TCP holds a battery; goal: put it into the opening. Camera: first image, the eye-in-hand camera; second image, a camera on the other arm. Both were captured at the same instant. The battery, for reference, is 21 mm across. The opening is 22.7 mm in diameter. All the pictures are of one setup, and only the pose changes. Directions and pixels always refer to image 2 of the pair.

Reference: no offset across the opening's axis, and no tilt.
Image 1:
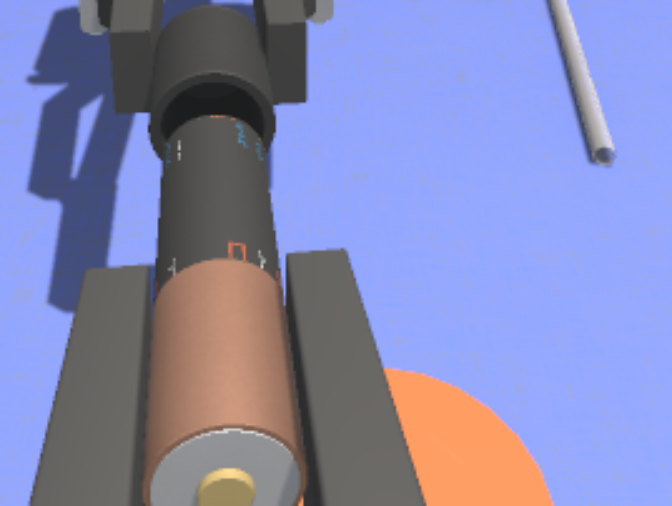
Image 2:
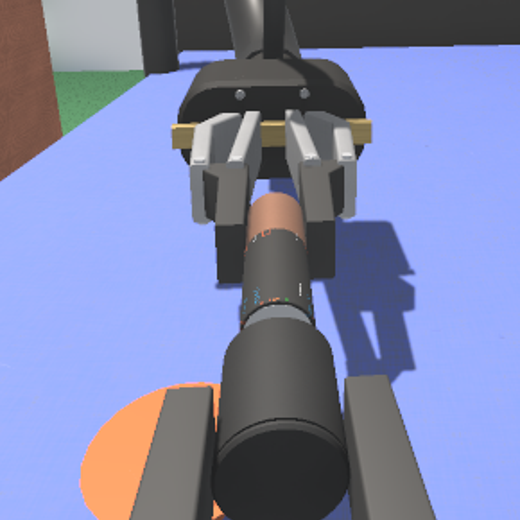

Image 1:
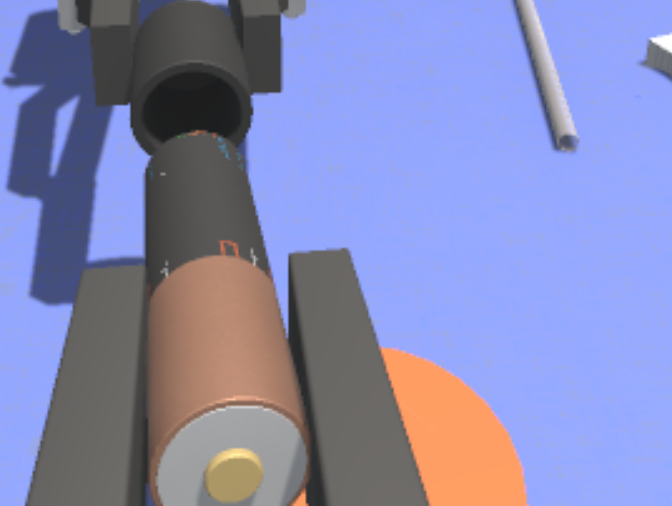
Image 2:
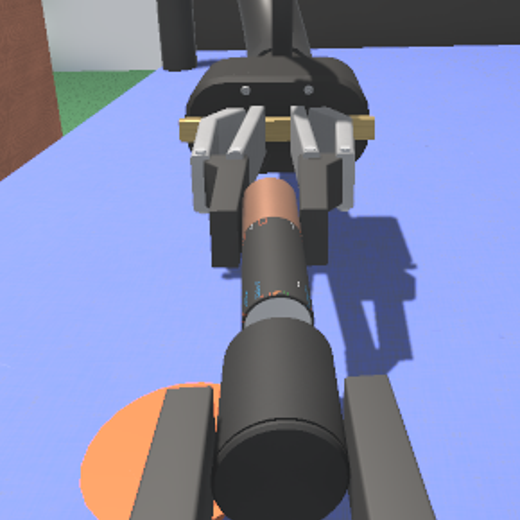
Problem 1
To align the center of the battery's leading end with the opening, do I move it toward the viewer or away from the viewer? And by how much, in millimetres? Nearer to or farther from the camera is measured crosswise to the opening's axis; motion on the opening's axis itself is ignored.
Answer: Toward, 3 mm
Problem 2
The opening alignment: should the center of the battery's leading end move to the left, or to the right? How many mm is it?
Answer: 0 mm
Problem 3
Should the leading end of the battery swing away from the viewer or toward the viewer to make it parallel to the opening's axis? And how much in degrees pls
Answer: Toward, 5°
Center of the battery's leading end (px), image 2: [278, 325]

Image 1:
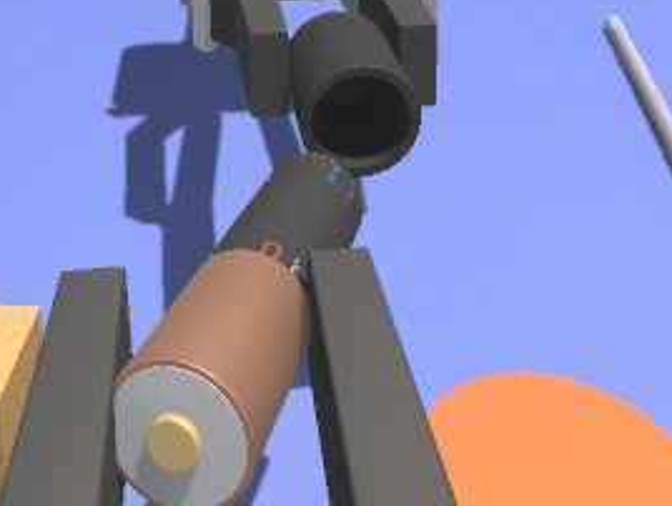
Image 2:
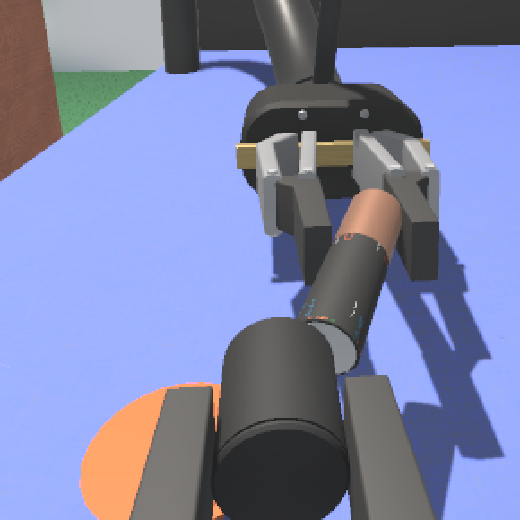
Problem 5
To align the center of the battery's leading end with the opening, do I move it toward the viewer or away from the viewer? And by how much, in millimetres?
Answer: Toward, 10 mm
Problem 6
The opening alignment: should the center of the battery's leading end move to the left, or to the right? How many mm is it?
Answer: Left, 12 mm
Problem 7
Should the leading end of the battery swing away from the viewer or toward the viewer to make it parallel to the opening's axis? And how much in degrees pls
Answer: Toward, 8°
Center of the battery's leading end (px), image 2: [323, 348]

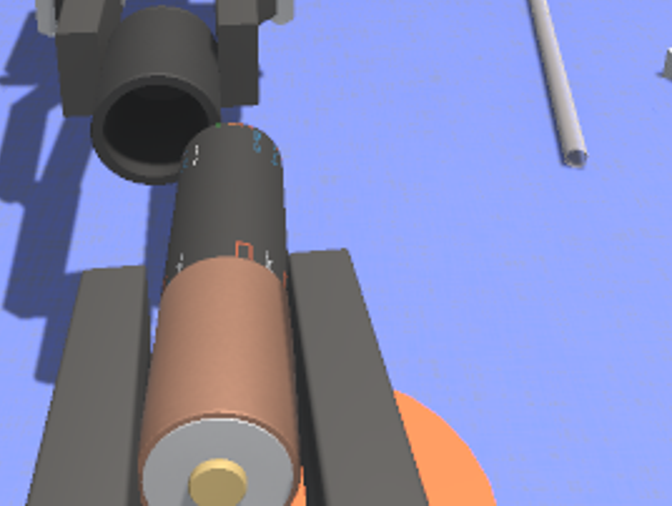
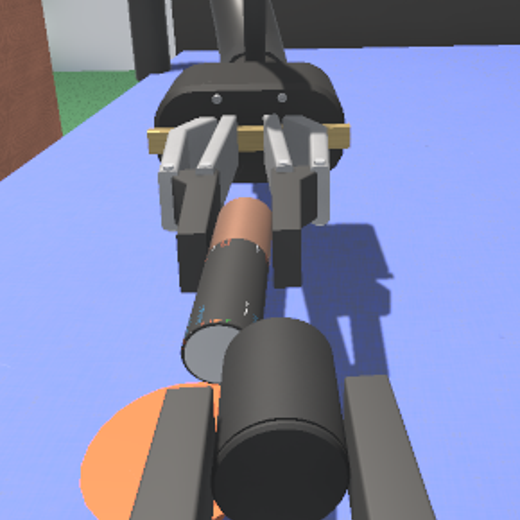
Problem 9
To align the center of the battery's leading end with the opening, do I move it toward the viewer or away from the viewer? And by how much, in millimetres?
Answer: Toward, 5 mm
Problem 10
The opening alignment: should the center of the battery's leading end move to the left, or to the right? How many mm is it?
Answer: Right, 15 mm
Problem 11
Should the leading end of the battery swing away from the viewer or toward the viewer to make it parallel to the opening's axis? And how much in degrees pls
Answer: Toward, 3°
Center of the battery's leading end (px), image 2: [219, 355]

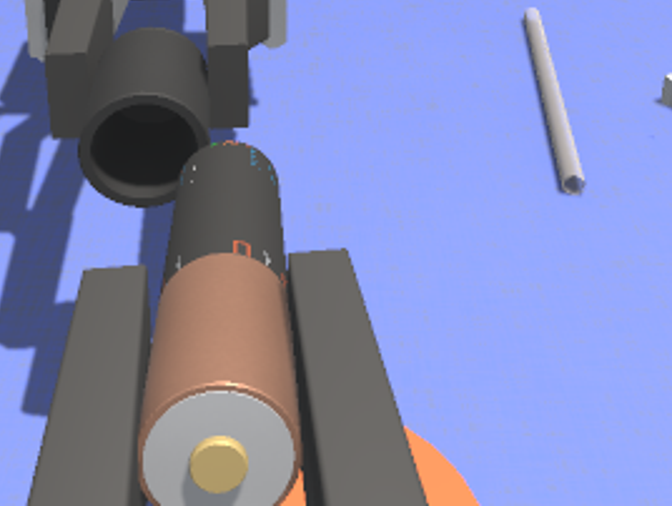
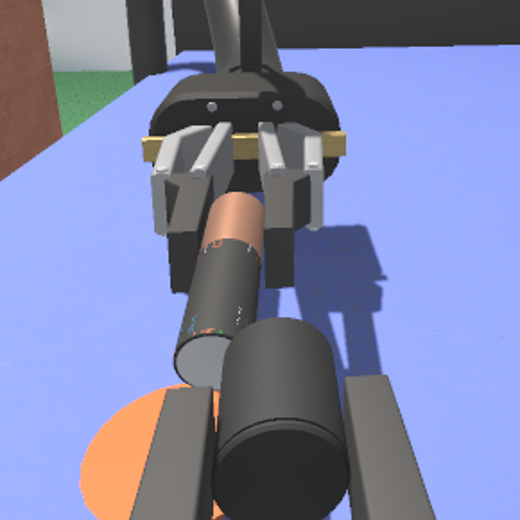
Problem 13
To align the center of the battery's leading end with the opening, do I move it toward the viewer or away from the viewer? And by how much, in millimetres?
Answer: Toward, 6 mm
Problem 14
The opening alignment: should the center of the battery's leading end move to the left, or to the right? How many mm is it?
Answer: Right, 17 mm
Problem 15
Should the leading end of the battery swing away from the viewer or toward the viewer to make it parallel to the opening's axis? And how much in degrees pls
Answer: Toward, 7°
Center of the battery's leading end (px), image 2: [212, 364]
